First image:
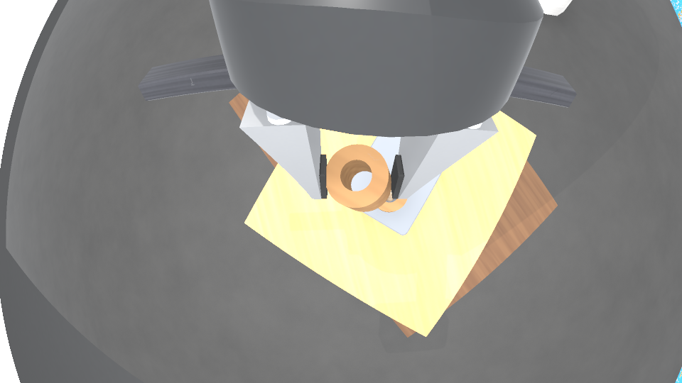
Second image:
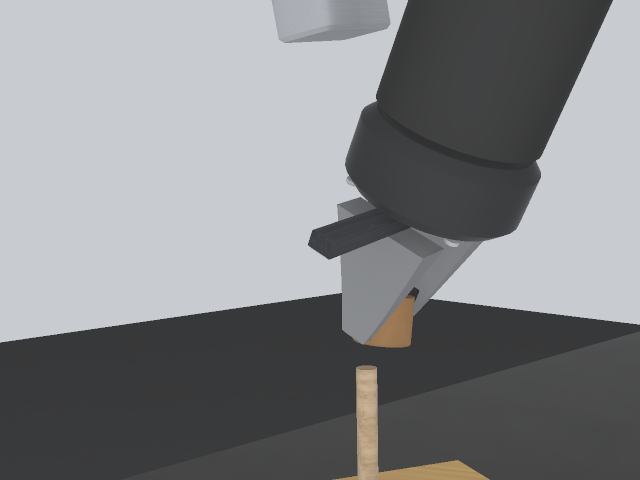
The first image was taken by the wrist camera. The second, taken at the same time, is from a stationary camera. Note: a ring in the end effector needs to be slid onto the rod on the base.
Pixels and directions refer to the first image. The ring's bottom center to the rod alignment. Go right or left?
Right
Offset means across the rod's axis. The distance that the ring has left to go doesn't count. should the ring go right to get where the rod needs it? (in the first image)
yes
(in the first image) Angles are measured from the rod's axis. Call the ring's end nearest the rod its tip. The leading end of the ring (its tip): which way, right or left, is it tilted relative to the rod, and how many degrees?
Right, 4.9°
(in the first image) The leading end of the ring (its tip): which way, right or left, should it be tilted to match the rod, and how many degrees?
Left, 4.9°
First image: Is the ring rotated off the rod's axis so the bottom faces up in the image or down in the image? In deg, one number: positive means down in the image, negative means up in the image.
3.4
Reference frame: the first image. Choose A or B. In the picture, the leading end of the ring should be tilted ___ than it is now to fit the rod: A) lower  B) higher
B
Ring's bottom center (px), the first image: (364, 184)
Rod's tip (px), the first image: (391, 184)
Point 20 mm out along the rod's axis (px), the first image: (393, 177)
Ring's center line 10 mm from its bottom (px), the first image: (359, 179)
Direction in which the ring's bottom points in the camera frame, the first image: [0.23, 0.14, 0.96]
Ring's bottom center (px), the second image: (381, 342)
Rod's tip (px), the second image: (366, 367)
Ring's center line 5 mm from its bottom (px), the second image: (382, 328)
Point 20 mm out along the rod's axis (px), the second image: (365, 311)
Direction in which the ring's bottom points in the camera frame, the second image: [-0.08, 1.00, 0.04]
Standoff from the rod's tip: 7 mm
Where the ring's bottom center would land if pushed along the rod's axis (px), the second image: (381, 361)
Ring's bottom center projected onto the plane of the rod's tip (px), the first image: (365, 186)
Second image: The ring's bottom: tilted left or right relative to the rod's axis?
Left
